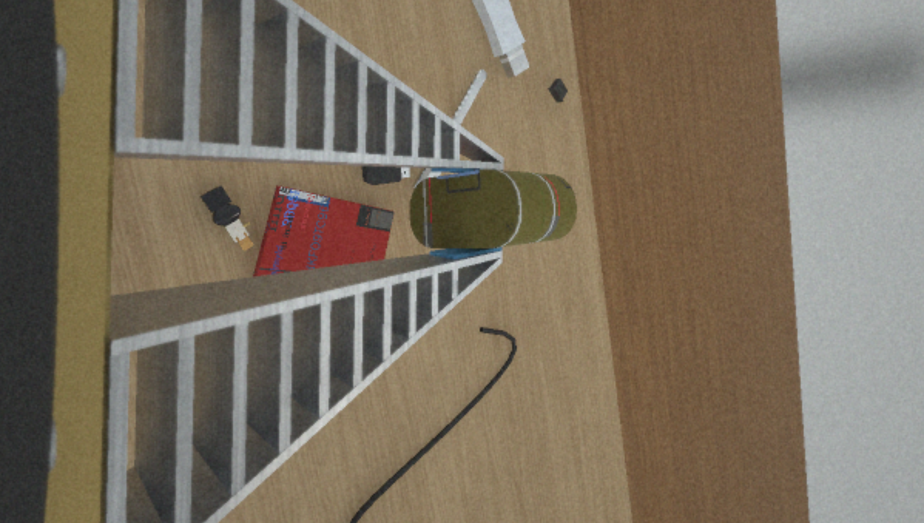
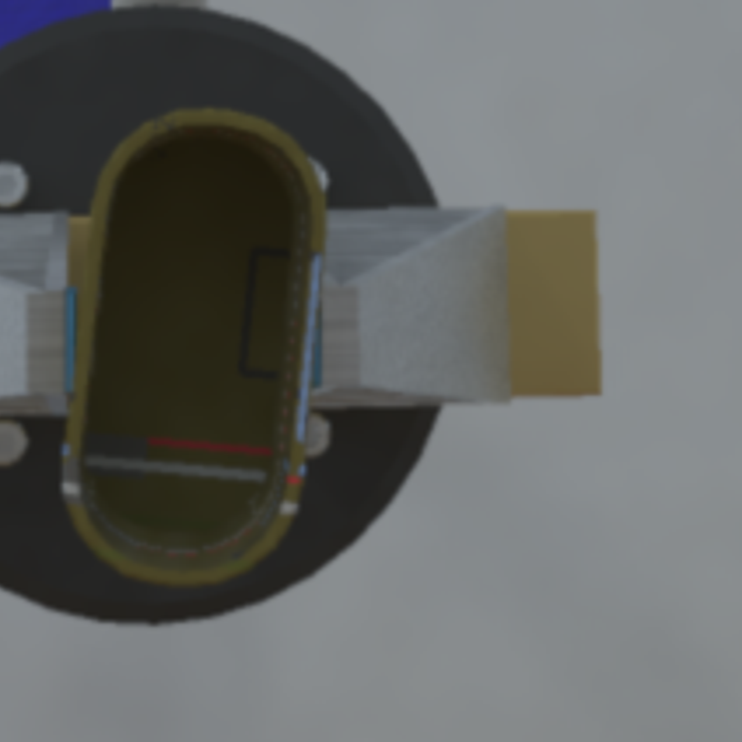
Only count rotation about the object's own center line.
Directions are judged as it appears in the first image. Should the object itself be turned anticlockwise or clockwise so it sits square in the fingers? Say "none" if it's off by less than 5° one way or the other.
Clockwise
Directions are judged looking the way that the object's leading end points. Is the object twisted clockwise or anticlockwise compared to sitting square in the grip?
Anticlockwise
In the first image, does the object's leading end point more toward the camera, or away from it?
Away
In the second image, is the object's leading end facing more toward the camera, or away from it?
Toward
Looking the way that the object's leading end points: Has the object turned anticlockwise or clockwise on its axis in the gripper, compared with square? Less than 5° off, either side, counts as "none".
Anticlockwise
